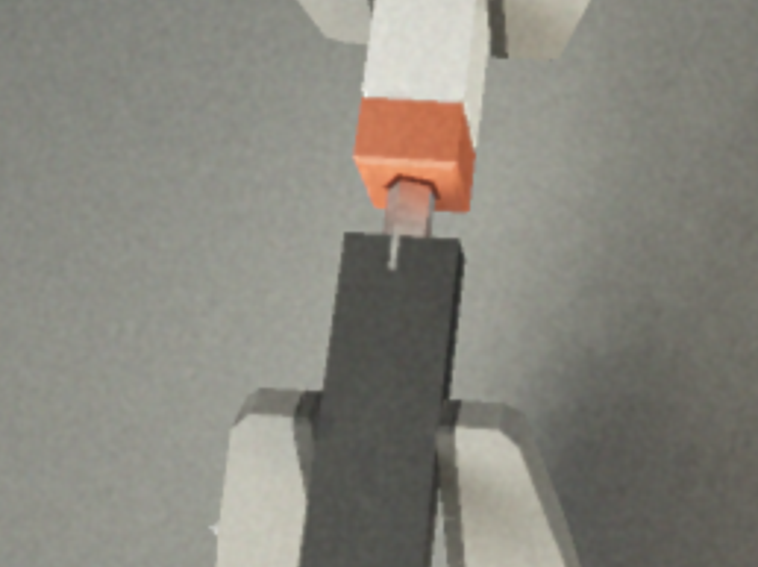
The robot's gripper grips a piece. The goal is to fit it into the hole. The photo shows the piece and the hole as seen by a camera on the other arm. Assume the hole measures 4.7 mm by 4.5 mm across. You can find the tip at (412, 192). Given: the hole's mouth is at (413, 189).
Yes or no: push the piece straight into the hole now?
Yes. It's lined up and straight, so slide it straight in.
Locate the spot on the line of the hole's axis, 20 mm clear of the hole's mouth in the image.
(384, 414)
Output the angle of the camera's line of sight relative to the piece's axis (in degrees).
62
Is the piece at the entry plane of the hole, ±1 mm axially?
yes
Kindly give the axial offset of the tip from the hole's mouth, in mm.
0.3
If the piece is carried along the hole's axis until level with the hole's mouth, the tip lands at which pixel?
(413, 189)
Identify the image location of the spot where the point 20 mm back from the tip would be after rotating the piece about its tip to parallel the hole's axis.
(384, 418)
